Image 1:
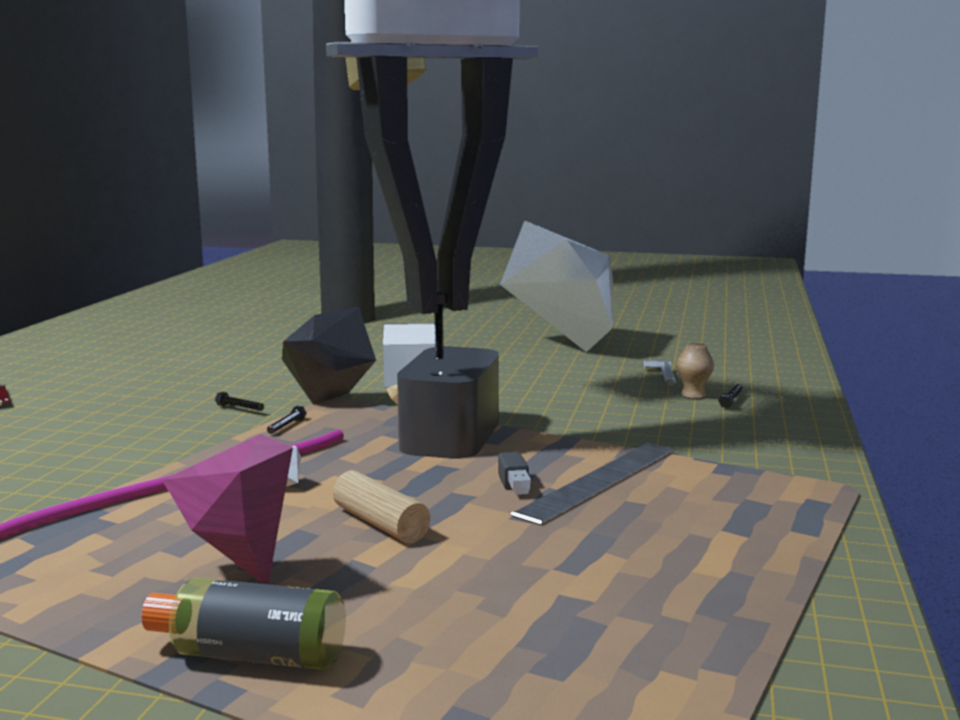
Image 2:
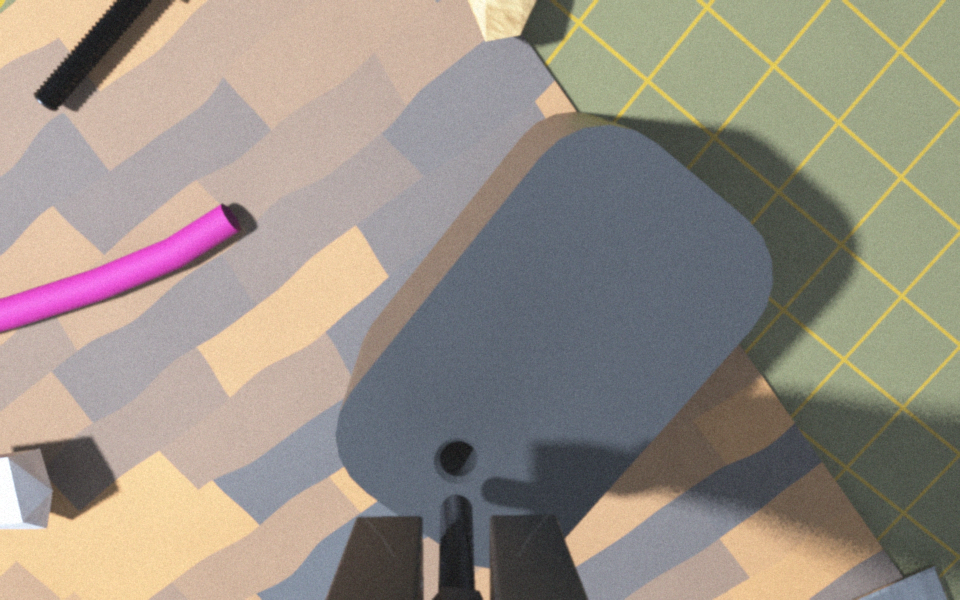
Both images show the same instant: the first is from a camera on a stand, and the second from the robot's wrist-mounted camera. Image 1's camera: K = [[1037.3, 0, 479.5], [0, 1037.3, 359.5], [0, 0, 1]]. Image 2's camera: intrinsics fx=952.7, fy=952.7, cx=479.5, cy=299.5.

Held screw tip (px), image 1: (439, 358)
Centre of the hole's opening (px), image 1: (437, 373)
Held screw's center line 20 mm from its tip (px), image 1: (438, 320)
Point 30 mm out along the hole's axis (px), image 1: (436, 316)
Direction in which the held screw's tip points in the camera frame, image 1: [0.00, 0.97, 0.26]
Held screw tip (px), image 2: (456, 508)
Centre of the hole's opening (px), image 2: (458, 461)
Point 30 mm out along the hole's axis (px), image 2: (459, 554)
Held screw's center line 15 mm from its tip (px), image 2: (456, 558)
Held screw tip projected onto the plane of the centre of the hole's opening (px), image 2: (456, 483)
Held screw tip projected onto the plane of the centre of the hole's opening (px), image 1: (439, 375)
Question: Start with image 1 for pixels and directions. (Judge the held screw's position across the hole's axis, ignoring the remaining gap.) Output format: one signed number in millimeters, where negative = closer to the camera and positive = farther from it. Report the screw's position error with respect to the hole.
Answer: -3.7
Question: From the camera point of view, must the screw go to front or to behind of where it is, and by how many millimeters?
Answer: To behind, 3.7 mm
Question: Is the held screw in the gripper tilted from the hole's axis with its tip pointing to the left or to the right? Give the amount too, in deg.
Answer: 0.0 degrees
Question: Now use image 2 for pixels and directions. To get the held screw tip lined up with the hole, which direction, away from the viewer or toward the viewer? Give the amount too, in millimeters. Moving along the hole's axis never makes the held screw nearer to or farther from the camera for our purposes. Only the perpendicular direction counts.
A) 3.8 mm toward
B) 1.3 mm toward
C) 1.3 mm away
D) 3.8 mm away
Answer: A
